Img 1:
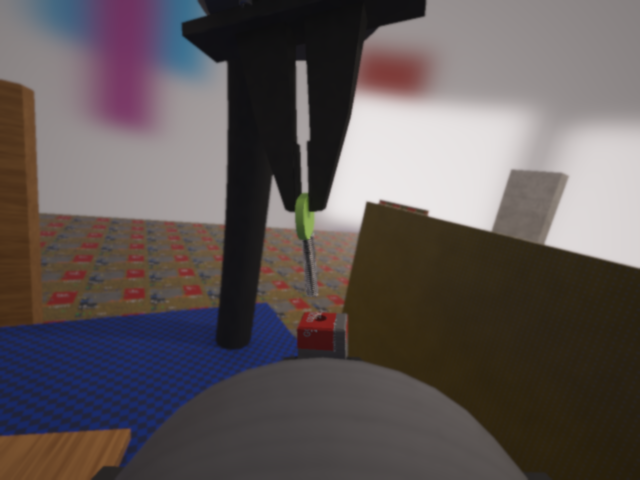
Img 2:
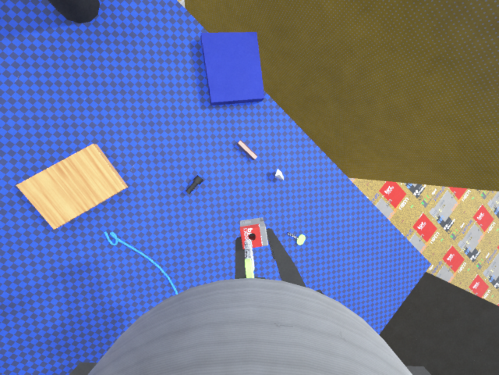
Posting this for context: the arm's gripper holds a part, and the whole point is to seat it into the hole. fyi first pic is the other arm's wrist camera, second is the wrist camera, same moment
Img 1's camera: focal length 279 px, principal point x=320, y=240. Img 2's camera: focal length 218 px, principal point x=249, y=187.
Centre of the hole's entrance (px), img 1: x=320, y=318
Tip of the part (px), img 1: x=312, y=293
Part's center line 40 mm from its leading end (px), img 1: x=305, y=214
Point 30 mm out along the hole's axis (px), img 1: x=319, y=257
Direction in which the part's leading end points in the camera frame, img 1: [0.06, 0.92, 0.39]
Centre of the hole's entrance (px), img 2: x=252, y=236
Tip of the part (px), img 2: x=248, y=242
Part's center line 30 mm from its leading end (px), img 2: x=250, y=267
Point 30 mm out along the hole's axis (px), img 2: x=253, y=251
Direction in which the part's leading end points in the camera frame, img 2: [-0.05, -0.34, 0.94]
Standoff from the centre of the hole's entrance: 0.0119 m
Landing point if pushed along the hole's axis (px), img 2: x=247, y=236
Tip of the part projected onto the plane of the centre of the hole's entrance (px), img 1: x=312, y=317
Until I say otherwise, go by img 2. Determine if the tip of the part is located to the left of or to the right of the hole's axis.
Left
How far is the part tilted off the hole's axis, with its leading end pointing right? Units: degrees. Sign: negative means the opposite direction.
0
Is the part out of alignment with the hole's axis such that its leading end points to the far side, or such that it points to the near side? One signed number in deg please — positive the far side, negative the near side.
-13
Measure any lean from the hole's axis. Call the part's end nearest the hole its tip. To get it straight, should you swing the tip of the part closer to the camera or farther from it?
farther
